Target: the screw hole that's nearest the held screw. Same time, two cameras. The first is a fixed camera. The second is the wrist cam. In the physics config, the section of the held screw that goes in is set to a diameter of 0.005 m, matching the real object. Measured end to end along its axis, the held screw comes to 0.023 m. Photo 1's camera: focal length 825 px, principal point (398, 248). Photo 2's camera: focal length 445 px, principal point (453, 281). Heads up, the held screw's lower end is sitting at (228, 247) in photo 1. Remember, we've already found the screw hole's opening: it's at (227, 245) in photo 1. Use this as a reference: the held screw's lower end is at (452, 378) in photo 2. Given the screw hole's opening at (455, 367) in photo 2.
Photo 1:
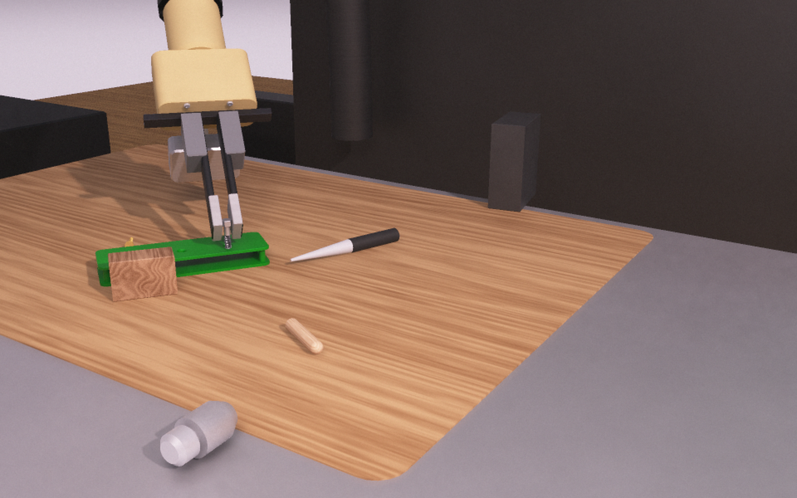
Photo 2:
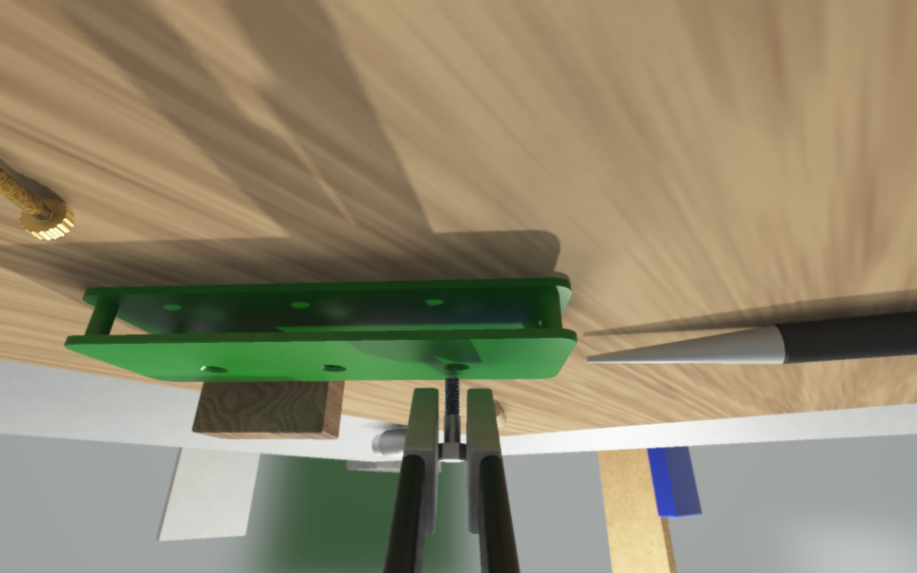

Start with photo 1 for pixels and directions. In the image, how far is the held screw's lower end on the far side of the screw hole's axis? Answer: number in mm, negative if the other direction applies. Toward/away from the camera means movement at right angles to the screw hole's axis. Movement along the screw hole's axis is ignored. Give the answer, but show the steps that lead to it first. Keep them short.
Photo 1: tip at (228, 247), screw hole at (227, 245)
Photo 2: tip at (452, 378), screw hole at (455, 367)
Let g be the gap along the axis, d the offset away from photo 1's camera, and s the offset to the right in photo 1
s ≈ 0.2 mm
In photo 1 it looks -2.1 mm out along the axis: 0.94 g + 0.33 d = -2.1
In photo 2 it looks 3.3 mm out along the axis: 0.97 g - 0.25 d + 0.03 s = 3.3
Solving: g = 1.0 mm, d = -9.2 mm
So: -9.2
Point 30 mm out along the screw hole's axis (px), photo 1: (225, 208)
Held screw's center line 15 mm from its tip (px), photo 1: (226, 229)
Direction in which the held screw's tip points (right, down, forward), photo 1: [-0.01, 0.94, 0.34]
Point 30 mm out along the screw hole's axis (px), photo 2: (455, 485)
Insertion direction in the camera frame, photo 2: [0.01, -0.90, 0.43]
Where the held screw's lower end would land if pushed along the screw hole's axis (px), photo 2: (452, 375)
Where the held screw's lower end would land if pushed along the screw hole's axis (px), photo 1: (228, 249)
